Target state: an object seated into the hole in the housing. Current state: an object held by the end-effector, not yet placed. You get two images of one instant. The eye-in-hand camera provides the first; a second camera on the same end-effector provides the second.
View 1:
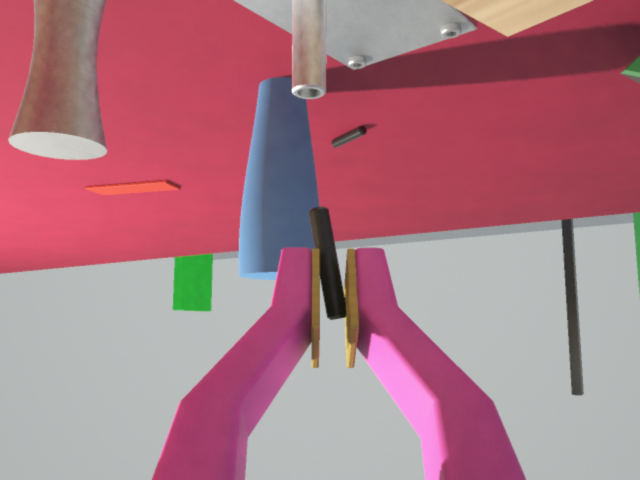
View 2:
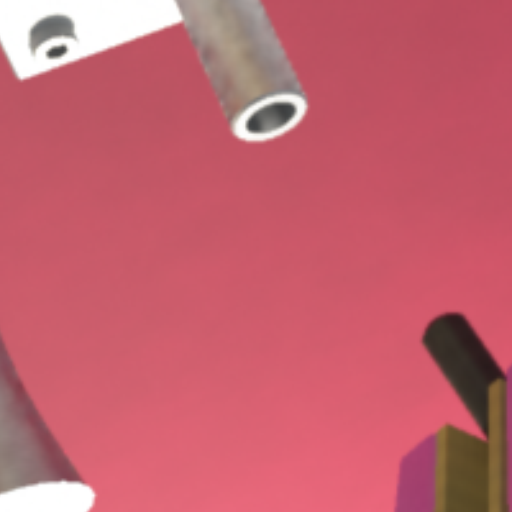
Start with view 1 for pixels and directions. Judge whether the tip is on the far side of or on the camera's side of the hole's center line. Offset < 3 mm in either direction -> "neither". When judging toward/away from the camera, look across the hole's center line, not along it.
far side

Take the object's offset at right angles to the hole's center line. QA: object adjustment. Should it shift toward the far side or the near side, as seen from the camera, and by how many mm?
Near side, 7 mm

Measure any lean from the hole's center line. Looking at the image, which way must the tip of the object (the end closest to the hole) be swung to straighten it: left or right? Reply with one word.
right

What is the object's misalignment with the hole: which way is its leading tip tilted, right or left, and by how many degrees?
Left, 10 degrees

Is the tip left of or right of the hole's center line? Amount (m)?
right, 0.002 m

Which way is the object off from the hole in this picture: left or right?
right

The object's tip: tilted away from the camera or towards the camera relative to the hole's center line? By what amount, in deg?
0°
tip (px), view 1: (318, 208)
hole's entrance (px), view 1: (309, 93)
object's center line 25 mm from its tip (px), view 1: (335, 307)
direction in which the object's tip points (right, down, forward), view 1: [-0.17, -0.97, 0.15]
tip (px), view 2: (439, 324)
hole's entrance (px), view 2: (271, 117)
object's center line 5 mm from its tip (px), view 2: (465, 361)
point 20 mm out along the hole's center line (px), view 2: (346, 278)
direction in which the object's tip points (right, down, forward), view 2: [-0.52, -0.75, 0.41]
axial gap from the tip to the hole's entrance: 0.027 m
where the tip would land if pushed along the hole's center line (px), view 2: (335, 107)
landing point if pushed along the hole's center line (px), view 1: (318, 103)

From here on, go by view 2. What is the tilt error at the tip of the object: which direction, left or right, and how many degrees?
Left, 8°

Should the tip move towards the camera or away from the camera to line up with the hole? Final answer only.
towards
